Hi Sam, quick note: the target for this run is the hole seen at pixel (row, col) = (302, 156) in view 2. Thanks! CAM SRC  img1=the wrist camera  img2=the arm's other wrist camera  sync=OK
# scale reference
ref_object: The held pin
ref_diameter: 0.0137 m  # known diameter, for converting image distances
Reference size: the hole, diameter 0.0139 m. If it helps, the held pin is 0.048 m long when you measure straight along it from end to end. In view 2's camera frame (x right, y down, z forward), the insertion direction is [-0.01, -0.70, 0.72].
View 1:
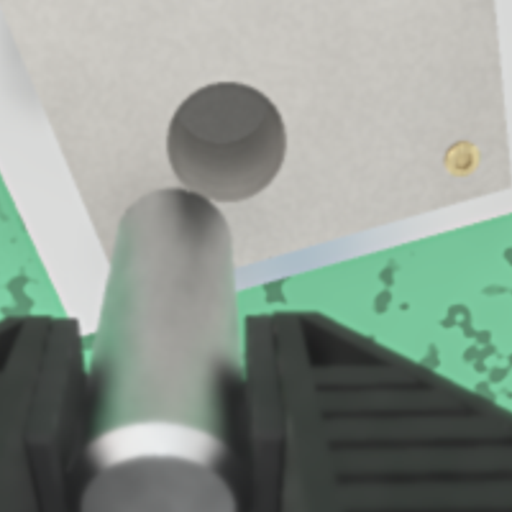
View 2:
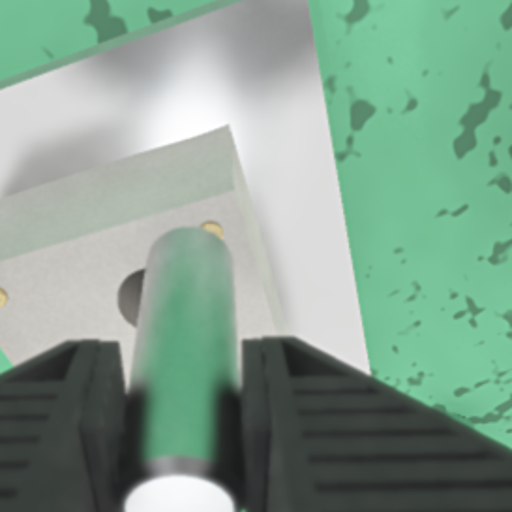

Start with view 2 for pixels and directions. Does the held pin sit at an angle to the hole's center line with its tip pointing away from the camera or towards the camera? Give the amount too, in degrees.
0.1° towards

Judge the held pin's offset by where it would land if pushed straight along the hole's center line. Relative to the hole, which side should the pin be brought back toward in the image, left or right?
Left

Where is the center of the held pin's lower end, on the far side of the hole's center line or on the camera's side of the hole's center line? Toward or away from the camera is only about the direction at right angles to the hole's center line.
camera's side

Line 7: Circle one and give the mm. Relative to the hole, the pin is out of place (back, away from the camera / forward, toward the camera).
Forward, toward the camera, 10.7 mm
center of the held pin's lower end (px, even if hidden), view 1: (174, 239)
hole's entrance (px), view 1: (226, 144)
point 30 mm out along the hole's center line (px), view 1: (237, 254)
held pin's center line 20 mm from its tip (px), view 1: (169, 321)
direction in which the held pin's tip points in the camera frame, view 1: [-0.02, -0.58, 0.82]
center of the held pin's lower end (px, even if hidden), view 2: (190, 262)
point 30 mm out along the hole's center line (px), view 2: (142, 426)
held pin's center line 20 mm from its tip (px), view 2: (187, 340)
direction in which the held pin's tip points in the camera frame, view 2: [-0.01, -0.70, 0.71]
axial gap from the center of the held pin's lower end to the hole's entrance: 0.37 cm
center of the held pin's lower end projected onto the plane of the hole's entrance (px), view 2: (191, 250)
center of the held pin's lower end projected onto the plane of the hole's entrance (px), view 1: (174, 227)

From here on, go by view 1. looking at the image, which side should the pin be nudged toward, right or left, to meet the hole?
right

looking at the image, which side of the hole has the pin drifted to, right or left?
left
